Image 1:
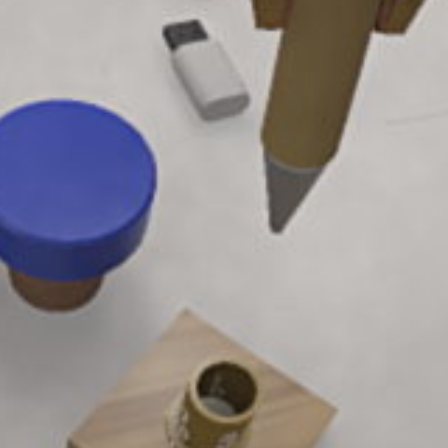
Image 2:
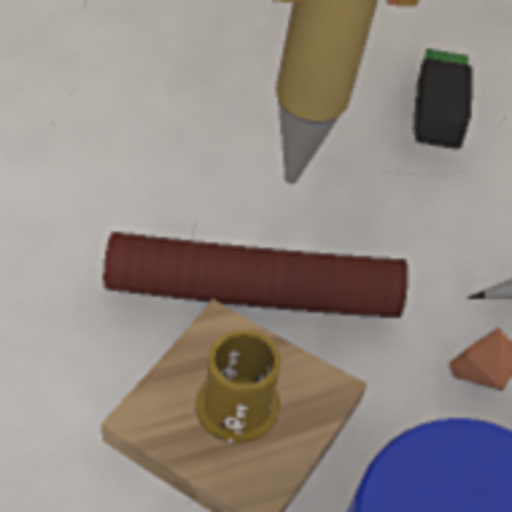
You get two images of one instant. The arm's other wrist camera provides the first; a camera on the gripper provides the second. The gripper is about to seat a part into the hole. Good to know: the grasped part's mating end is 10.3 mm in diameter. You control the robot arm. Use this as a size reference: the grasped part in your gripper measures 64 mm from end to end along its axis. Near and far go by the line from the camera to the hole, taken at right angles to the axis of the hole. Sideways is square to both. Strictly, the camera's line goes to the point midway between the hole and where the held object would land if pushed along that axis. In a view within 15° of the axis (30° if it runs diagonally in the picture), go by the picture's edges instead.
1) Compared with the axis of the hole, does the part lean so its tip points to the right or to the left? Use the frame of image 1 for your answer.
Right

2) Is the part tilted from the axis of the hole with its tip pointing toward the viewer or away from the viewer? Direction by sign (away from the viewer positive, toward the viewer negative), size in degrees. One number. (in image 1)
-2

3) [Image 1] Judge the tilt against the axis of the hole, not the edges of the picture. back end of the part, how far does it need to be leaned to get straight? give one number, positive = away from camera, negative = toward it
-2°

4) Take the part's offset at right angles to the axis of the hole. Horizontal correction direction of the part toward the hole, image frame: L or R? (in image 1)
R

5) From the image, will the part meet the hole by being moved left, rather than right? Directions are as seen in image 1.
No

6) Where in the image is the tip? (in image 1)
(276, 229)

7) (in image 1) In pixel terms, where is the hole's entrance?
(226, 388)

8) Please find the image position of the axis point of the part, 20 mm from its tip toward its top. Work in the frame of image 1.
(299, 140)

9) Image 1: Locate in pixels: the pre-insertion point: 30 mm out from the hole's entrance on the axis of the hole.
(259, 321)

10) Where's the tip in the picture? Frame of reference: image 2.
(290, 179)

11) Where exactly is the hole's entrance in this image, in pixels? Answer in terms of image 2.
(244, 359)

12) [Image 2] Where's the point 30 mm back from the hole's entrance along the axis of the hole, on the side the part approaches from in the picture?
(256, 275)

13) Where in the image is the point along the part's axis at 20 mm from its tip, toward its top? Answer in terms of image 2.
(312, 93)

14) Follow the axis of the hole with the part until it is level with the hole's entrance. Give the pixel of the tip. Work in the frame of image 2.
(260, 363)

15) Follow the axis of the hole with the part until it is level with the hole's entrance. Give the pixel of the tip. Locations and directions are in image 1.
(210, 383)
